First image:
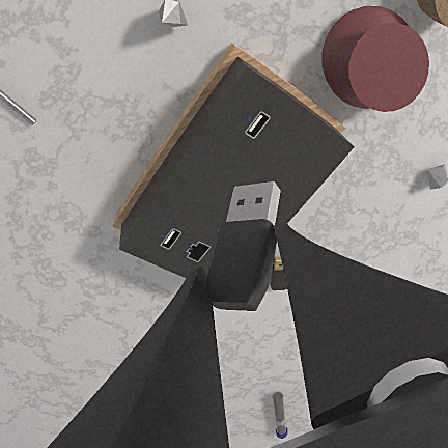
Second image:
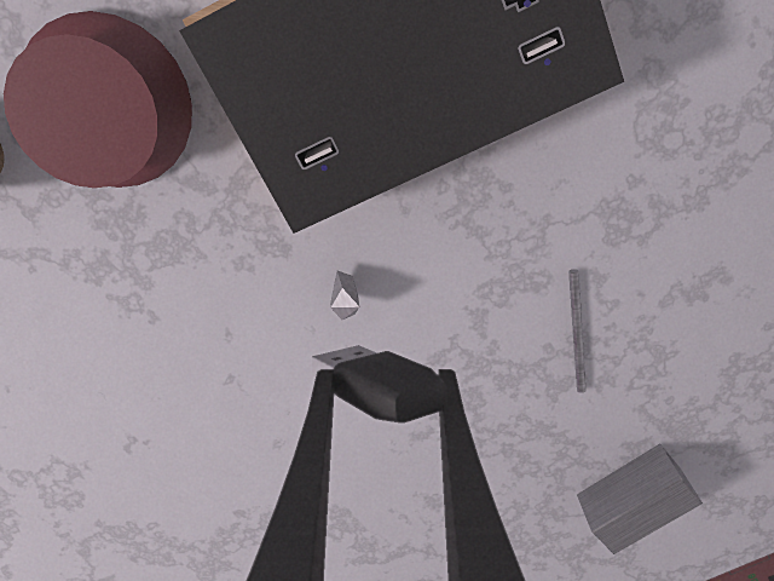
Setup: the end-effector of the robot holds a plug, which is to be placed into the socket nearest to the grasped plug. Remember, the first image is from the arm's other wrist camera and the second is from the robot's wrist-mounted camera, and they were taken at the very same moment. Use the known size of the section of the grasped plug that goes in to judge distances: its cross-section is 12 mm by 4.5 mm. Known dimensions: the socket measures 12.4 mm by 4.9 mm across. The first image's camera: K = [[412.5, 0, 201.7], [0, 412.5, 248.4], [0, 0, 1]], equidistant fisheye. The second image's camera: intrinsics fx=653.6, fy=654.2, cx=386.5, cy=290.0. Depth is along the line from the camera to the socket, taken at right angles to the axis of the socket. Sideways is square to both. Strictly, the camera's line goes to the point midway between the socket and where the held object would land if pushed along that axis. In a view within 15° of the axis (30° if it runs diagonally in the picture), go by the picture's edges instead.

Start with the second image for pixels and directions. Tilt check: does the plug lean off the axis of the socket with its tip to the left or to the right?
Left
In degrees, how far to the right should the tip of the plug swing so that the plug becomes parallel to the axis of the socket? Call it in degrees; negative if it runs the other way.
+27
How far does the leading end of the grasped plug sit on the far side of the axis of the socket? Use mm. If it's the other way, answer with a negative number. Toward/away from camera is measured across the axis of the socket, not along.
+22.5
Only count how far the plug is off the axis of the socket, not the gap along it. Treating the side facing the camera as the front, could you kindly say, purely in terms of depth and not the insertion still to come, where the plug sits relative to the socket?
Behind it
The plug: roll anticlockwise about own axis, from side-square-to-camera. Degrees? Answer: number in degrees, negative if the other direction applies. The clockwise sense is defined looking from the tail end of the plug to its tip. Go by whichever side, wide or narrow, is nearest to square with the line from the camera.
+36
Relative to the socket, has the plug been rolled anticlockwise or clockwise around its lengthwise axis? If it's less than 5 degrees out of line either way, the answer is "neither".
Clockwise
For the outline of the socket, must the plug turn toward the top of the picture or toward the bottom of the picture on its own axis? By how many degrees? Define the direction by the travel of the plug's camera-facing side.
25 degrees down
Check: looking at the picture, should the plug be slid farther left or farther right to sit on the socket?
Farther left
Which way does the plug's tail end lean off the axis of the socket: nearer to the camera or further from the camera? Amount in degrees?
22 degrees nearer
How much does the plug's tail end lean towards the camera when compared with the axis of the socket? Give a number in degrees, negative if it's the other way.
+22
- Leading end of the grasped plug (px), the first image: (257, 188)
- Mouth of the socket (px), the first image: (257, 125)
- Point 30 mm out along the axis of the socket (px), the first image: (273, 150)
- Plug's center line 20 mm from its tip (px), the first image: (243, 255)
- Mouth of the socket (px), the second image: (316, 153)
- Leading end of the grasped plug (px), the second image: (336, 360)
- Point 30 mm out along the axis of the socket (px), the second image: (308, 178)
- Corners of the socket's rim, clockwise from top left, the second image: (296, 154), (330, 138), (337, 152), (303, 168)
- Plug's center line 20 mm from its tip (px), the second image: (383, 383)
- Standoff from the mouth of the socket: 88.7 mm
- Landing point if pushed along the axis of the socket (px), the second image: (348, 225)
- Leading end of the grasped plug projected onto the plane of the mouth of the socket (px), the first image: (213, 92)
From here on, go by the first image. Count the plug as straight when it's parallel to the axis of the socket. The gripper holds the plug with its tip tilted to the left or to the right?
The tip is tilted to the right.
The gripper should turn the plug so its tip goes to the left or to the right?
So the tip goes to the left.
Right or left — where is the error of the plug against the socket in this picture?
Left
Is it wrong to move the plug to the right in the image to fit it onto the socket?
No
